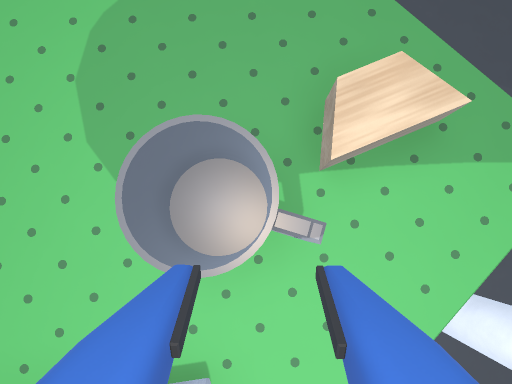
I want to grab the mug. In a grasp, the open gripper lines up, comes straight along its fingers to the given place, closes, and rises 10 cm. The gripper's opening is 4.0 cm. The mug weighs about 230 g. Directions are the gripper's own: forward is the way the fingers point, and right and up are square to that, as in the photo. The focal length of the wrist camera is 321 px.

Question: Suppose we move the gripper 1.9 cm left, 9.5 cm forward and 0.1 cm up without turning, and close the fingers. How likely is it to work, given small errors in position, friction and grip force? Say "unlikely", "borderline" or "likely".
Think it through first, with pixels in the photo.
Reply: Open fingertips: [195, 173] and [259, 173]
Their height above the table: 5.5 cm
Way in: a finger hits the mug at [270, 207].
Answer: unlikely

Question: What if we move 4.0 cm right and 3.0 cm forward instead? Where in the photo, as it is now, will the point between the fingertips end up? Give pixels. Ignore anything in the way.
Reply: [350, 228]

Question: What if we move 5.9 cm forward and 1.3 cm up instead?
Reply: [258, 176]
